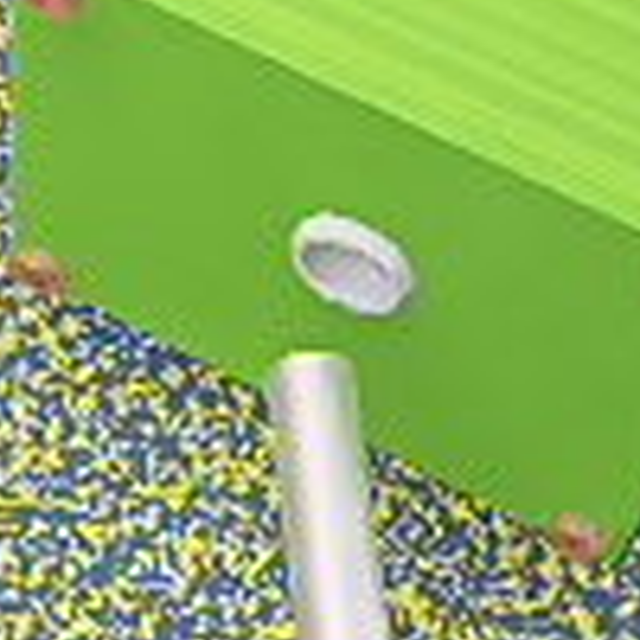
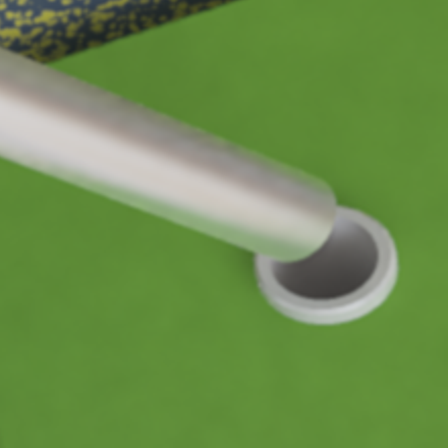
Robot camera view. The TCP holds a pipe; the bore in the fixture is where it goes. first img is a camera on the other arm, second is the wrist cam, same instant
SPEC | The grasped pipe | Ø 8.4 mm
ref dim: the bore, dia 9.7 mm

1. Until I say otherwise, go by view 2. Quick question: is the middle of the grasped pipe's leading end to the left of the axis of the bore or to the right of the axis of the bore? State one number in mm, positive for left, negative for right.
1.6
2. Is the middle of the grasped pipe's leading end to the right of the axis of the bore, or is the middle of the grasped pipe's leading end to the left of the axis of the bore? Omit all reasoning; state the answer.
left
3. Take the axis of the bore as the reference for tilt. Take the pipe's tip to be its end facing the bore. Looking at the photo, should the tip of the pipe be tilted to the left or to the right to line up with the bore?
To the left.
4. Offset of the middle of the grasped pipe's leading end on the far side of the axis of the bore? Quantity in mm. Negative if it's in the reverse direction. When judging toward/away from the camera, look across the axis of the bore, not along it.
-2.4
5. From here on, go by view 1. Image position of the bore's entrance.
[345, 274]
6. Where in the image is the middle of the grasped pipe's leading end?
[309, 372]
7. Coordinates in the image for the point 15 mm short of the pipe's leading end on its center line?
[328, 522]
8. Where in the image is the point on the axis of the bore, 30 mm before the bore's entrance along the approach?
[204, 527]
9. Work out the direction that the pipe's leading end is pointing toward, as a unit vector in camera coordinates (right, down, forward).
[-0.10, -0.81, 0.57]
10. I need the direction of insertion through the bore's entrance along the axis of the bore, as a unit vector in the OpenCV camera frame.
[0.45, -0.70, 0.56]
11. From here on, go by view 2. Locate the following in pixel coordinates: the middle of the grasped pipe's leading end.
[295, 218]
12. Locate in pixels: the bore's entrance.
[322, 257]
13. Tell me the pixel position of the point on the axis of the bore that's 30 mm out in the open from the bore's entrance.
[285, 88]
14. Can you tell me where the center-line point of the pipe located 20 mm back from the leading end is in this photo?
[140, 157]
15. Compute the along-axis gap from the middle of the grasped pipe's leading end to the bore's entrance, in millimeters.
12.4 mm
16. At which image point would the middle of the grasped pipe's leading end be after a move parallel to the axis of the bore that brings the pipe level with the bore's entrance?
[310, 281]
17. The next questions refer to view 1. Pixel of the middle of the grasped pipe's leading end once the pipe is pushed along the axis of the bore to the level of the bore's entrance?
[365, 271]
